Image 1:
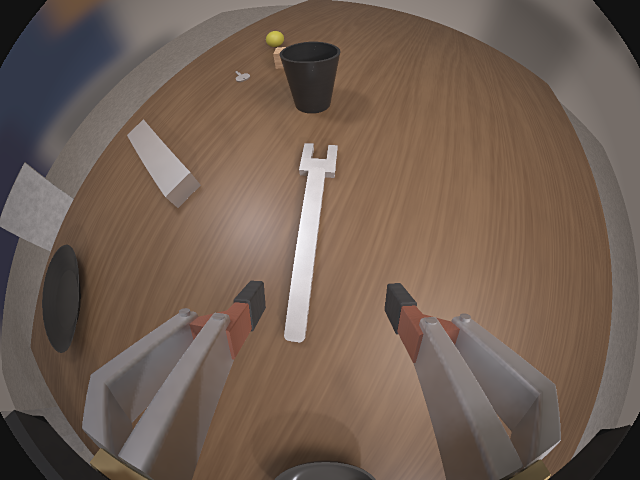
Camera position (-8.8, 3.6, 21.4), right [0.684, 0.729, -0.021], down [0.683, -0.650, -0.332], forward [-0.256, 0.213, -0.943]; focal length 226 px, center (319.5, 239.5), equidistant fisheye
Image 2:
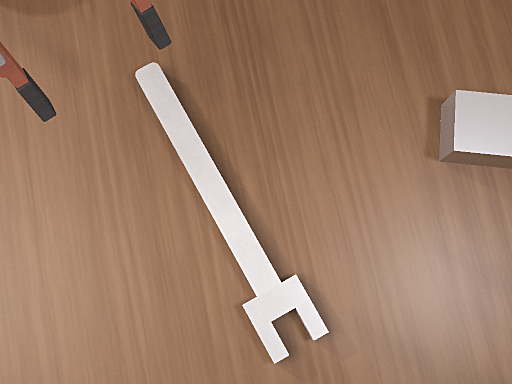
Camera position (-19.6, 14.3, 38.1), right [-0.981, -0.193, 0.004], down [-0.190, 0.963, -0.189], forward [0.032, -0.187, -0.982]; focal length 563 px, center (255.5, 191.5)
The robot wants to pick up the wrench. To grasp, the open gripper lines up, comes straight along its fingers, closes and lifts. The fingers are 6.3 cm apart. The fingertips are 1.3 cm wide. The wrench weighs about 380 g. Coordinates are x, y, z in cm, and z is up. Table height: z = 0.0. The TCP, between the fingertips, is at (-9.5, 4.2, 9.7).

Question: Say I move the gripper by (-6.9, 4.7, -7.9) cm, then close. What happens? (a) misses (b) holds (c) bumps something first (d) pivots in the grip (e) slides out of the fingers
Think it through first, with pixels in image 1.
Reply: Open fingertips: (278, 217) and (344, 217)
Their height above the table: 1.8 cm
Way in: clear.
Between the pads: nothing. They close 0.5 cm short of it.
Answer: a

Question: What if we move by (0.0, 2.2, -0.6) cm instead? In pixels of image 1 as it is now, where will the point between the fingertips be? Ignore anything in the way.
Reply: (354, 271)

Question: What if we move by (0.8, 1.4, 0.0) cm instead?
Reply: (354, 289)

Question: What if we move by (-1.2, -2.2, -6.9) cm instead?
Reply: (295, 312)

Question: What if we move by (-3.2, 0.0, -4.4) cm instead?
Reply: (294, 270)

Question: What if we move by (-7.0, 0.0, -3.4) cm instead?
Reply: (260, 230)

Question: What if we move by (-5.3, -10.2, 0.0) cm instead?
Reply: (147, 334)

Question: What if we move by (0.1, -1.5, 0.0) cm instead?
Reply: (305, 319)

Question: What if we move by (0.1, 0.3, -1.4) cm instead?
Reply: (330, 298)
